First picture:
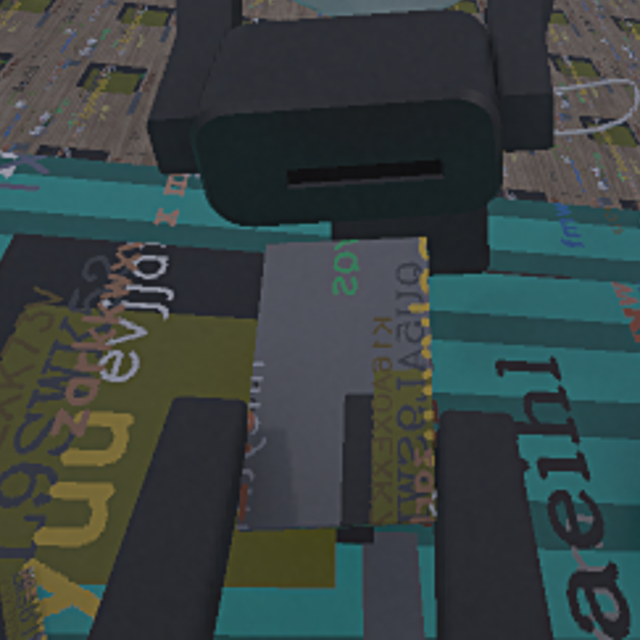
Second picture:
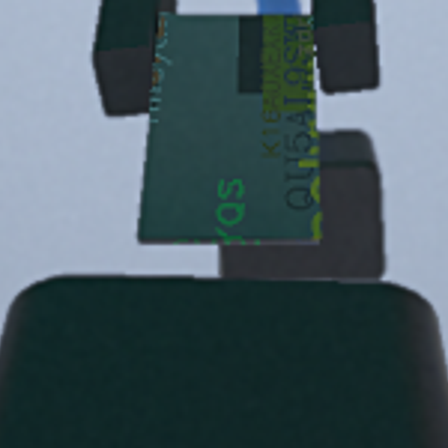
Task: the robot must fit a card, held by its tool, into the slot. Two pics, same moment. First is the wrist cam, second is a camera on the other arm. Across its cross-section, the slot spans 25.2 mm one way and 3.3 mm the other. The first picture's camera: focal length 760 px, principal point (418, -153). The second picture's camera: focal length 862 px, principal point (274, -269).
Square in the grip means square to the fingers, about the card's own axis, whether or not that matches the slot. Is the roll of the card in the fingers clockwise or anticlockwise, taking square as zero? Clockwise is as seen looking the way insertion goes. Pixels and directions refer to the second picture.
Anticlockwise

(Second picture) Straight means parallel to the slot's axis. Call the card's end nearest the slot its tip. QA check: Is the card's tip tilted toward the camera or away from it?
The tip is tilted 21° away from the camera.

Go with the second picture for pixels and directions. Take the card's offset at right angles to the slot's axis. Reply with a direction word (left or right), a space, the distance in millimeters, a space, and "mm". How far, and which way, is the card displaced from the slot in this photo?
left 2.0 mm

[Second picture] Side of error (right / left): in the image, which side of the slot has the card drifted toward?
Left

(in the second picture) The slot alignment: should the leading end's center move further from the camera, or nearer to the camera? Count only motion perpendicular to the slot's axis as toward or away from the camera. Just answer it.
Further
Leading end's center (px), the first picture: (347, 242)
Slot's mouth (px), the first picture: (363, 174)
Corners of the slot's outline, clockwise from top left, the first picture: (285, 172), (440, 161), (441, 176), (288, 186)
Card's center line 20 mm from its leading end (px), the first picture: (341, 405)
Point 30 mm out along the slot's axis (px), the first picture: (350, 363)
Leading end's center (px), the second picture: (228, 242)
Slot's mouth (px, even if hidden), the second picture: (242, 338)
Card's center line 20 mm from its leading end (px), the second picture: (234, 91)
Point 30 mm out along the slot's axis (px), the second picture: (247, 135)
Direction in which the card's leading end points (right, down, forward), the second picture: [0.00, 0.67, -0.74]
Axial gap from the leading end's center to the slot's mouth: 11.2 mm
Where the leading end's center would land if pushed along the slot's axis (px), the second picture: (225, 328)
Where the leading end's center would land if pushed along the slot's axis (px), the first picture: (352, 182)
